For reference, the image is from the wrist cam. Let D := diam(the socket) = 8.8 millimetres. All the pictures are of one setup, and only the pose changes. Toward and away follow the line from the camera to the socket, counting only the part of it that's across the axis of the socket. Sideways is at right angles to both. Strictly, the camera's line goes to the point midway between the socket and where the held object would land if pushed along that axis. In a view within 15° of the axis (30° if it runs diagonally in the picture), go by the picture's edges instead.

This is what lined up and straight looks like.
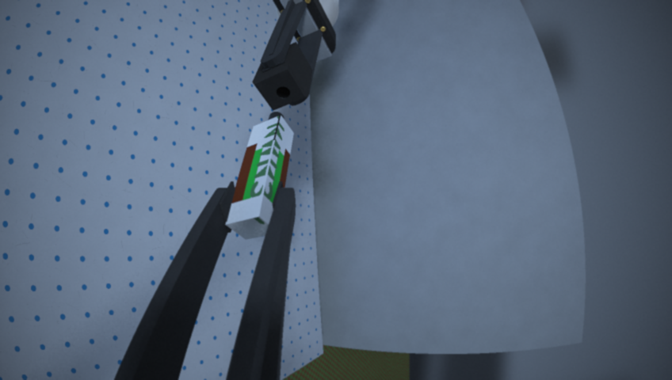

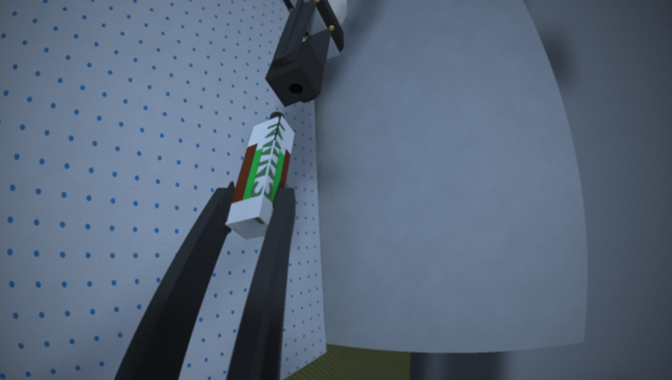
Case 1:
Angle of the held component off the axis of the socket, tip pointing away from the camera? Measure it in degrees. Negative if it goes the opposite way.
0
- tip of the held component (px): [277, 117]
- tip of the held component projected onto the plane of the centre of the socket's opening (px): [285, 89]

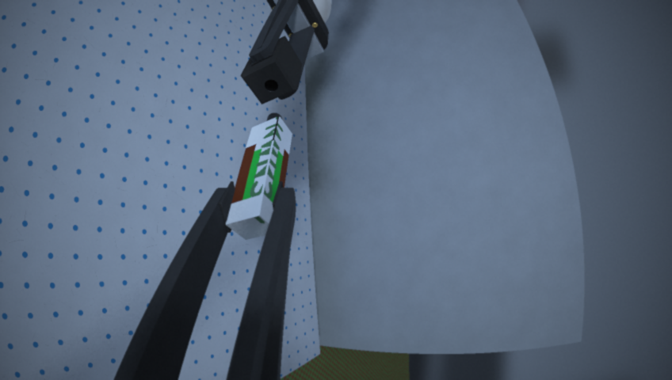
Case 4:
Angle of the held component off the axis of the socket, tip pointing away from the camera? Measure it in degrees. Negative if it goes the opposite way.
1
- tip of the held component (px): [274, 118]
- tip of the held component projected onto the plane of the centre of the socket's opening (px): [281, 92]

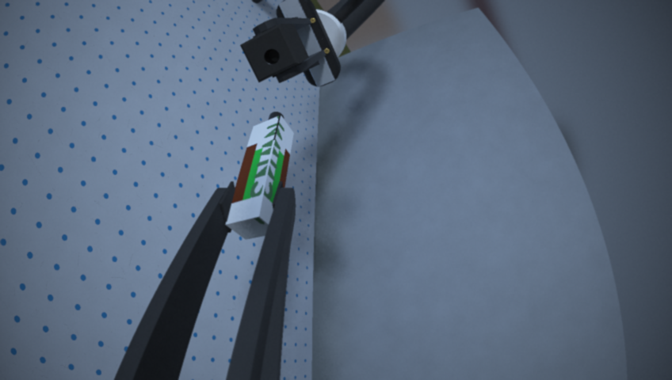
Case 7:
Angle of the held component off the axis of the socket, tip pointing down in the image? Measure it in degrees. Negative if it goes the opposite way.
-21
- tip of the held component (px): [276, 117]
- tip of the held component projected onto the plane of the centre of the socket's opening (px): [280, 112]

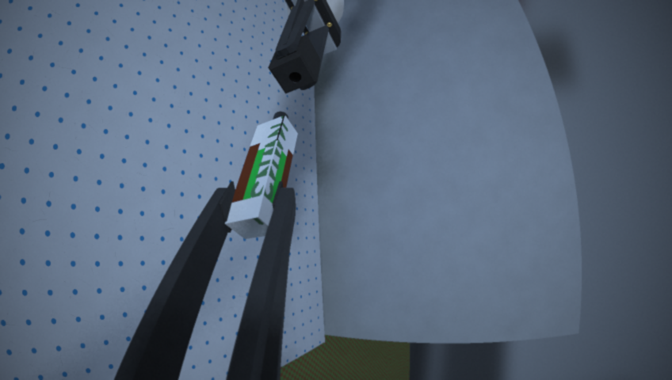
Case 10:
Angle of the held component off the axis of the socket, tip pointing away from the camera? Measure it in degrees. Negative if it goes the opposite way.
-1
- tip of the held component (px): [281, 116]
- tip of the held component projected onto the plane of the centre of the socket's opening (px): [294, 70]

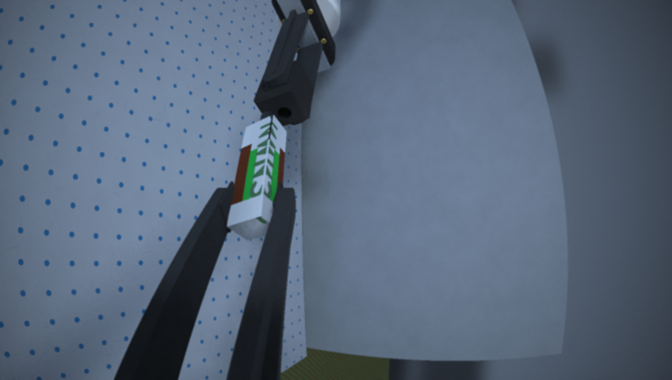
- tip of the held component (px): [268, 116]
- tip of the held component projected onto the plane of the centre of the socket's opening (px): [272, 101]

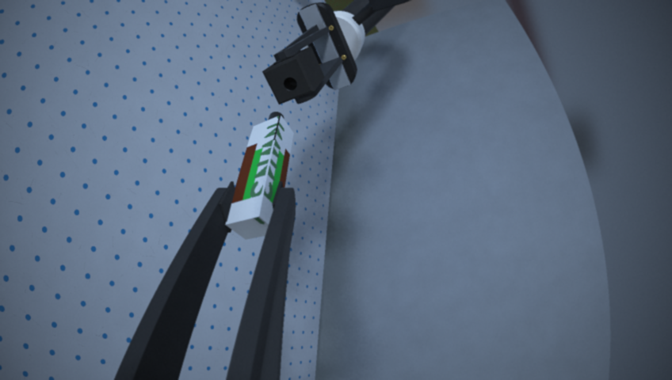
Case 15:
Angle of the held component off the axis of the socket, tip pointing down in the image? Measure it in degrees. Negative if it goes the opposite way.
-15
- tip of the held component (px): [276, 117]
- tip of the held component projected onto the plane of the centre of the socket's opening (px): [291, 99]
